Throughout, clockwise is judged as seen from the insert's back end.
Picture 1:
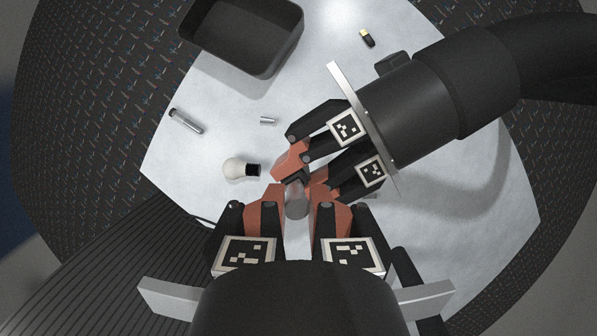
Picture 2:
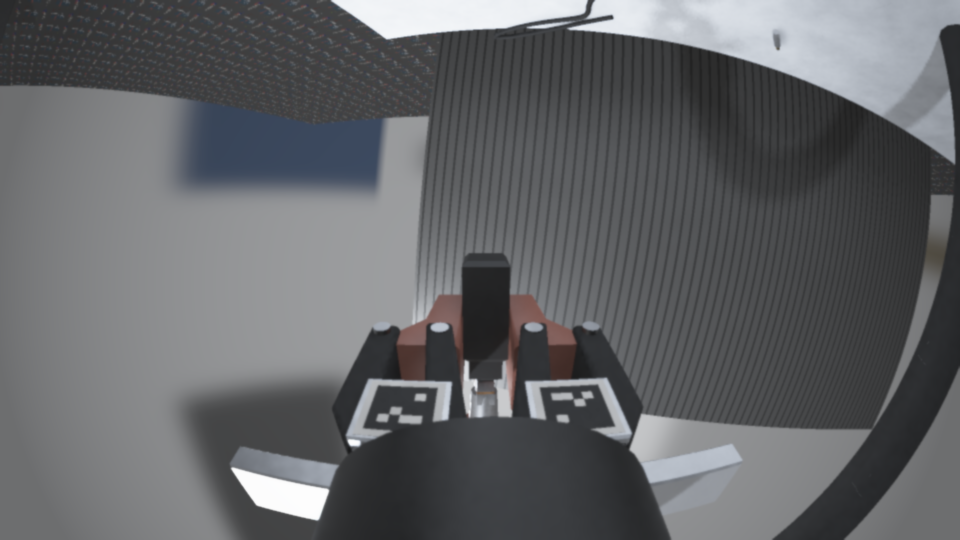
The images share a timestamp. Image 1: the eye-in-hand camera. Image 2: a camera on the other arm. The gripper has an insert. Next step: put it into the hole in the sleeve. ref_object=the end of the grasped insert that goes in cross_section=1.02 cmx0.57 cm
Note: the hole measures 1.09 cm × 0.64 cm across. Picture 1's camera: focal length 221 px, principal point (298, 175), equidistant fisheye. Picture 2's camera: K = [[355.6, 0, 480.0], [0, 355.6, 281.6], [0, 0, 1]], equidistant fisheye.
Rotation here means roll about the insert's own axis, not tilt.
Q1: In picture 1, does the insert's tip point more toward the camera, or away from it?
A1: Away
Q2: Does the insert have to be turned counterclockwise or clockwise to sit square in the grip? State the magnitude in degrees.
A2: 31° clockwise
